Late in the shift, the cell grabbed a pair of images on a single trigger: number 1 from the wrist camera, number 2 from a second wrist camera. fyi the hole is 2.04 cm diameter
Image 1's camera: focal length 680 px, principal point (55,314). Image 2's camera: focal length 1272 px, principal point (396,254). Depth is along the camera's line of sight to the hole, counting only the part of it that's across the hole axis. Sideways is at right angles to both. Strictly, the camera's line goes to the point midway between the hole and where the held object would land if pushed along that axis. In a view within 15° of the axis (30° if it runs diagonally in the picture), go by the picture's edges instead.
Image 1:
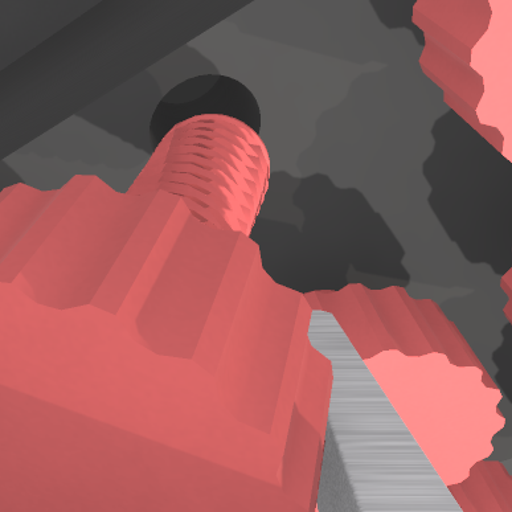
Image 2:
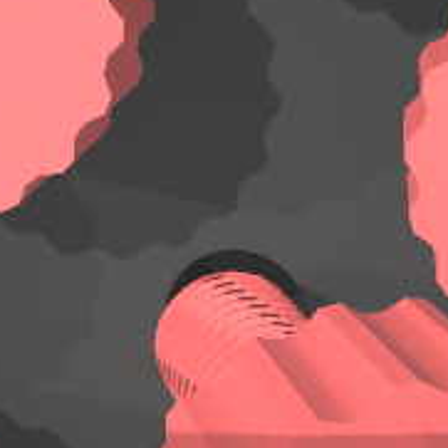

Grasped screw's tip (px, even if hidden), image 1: (213,166)
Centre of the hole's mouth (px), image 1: (204,129)
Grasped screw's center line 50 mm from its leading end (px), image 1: (122,343)
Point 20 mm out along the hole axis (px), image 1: (222,180)
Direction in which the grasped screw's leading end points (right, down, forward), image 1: [0.39, -0.58, 0.72]
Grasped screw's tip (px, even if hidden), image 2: (225,338)
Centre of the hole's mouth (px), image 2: (236,317)
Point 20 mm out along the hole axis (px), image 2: (217,371)
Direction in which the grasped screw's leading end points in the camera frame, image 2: [-0.36, -0.29, 0.89]
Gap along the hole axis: 12.1 mm
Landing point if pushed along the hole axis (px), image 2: (236,307)
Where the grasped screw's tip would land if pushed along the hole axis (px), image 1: (203,136)
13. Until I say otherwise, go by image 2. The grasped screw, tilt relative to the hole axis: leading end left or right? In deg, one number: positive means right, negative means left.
-20
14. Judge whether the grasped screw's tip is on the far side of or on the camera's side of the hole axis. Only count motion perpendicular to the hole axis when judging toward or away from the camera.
Camera's side
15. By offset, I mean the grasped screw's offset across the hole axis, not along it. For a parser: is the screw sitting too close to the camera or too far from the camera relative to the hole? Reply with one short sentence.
It is too close to the camera.
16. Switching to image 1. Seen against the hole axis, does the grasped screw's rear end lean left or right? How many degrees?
Left, 19°
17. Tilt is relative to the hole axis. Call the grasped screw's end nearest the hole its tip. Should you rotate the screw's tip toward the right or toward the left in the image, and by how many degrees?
Toward the left, 19°
